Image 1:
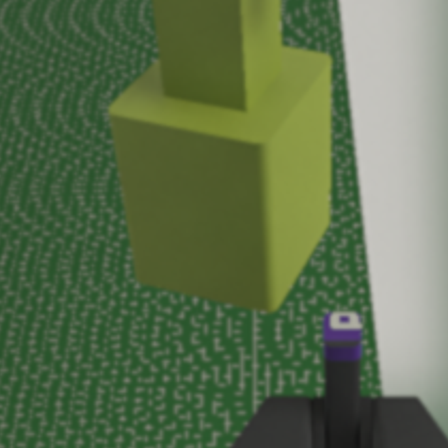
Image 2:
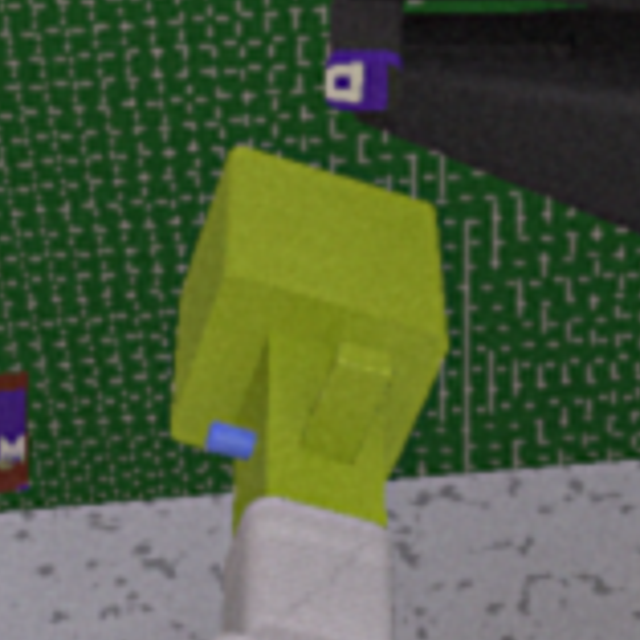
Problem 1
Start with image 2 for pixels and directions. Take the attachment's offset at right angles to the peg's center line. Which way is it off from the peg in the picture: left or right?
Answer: Left
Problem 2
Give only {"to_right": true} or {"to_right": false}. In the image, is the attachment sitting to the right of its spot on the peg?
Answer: {"to_right": false}
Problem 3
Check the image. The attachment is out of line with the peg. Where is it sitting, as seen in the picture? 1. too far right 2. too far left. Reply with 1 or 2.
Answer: 2
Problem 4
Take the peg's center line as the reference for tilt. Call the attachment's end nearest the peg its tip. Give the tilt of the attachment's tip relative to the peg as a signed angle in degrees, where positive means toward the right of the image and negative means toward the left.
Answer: -3°
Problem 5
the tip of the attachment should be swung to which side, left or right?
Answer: right
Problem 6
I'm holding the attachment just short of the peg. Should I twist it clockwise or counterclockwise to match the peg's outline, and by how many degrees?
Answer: Counterclockwise, 19 degrees.
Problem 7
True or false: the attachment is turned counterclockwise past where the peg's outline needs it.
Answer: False
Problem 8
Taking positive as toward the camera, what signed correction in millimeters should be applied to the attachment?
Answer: +10.5 mm
